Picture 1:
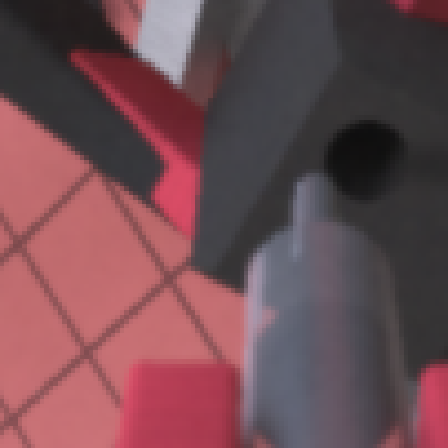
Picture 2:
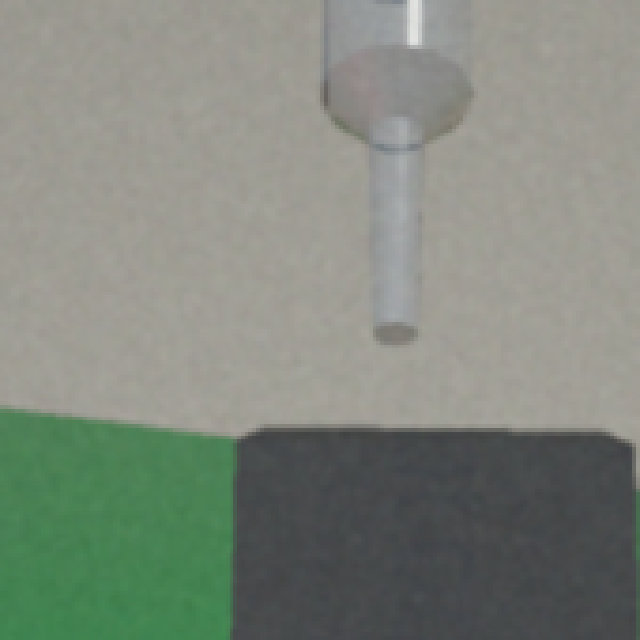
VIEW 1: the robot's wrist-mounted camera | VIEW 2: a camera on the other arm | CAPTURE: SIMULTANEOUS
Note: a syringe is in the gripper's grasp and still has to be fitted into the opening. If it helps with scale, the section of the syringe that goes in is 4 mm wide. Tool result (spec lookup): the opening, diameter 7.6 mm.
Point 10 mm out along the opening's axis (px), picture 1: (372, 207)
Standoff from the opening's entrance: 7.9 mm
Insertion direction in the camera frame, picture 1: [-0.02, -0.52, 0.85]
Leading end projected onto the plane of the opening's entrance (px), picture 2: (394, 442)
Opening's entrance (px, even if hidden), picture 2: (367, 467)
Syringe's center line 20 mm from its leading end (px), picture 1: (320, 300)
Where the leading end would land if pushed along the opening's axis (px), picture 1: (313, 156)
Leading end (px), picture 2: (395, 334)
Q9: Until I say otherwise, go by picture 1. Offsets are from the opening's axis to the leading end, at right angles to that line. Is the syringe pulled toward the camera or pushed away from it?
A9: pulled
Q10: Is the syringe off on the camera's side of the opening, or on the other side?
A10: the camera's side
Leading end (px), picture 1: (315, 191)
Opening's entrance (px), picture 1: (367, 161)
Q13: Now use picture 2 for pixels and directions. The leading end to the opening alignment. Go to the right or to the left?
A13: Left
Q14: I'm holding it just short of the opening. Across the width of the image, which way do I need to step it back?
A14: To the left.
